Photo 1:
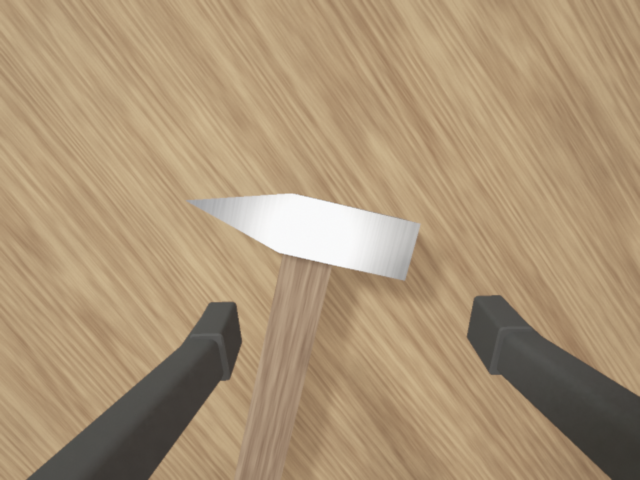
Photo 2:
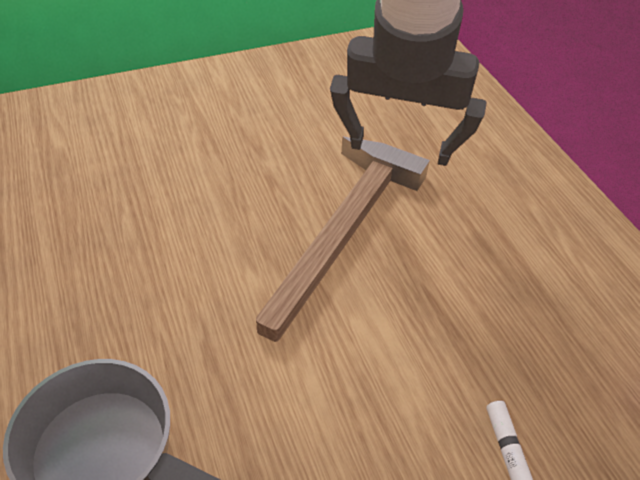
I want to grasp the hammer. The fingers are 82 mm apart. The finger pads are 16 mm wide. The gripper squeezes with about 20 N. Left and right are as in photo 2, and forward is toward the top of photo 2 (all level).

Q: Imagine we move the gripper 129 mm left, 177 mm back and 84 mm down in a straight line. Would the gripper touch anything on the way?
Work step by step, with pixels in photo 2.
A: Path of the gripper's tip: (399, 150) to (272, 332)
Height above the table: 58 mm to -25 mm
After 157 mm, a finger hits the table at (356, 285).
Answer: Yes
